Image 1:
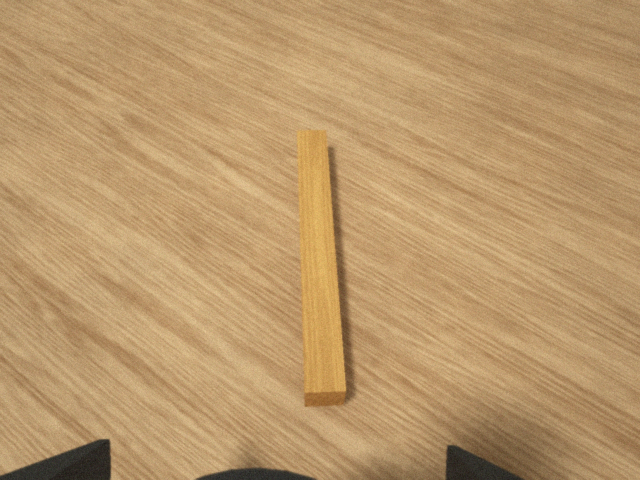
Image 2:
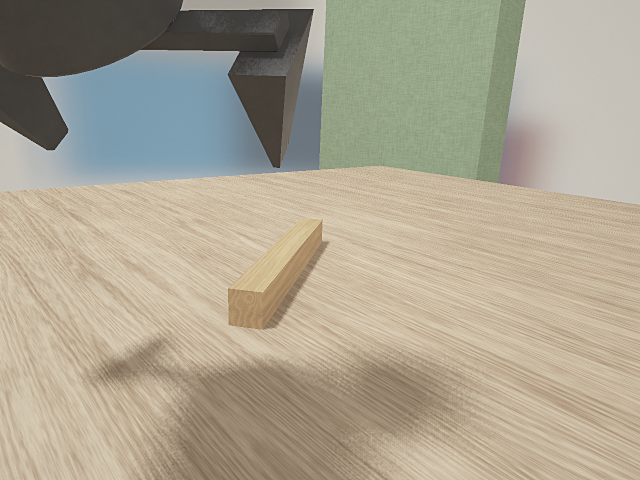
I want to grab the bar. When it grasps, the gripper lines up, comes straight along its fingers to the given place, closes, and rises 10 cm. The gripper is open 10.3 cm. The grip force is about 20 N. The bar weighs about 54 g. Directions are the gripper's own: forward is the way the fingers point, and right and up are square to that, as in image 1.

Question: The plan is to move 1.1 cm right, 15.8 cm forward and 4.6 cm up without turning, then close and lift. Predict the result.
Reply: It's held firmly, and lifts cleanly.

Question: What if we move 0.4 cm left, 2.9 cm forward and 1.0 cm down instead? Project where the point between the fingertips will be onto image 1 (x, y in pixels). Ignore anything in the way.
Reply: (273, 444)

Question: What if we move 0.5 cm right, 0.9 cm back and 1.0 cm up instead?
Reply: (294, 445)
